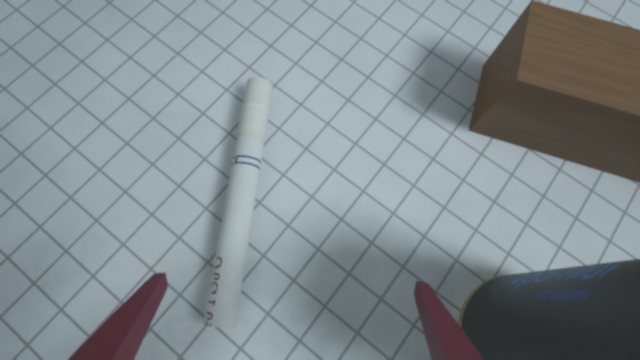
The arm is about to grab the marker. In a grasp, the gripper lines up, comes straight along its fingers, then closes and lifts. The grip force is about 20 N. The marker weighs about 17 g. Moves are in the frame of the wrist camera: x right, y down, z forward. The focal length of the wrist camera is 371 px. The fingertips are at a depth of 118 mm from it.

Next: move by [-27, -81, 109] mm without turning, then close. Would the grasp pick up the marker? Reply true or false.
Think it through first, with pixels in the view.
Open fingertips: [196, 98] and [325, 103]
Their height above the table: 8 mm
Way in: clear.
The fingers overlap it by 15 mm from their tips.
Width at the pads: 16 mm
Once gripped, the pads press on it about 5° from head-on.
Weight: about 17 g
Center of mass: [241, 192]
The pads can hold that.
Answer: true
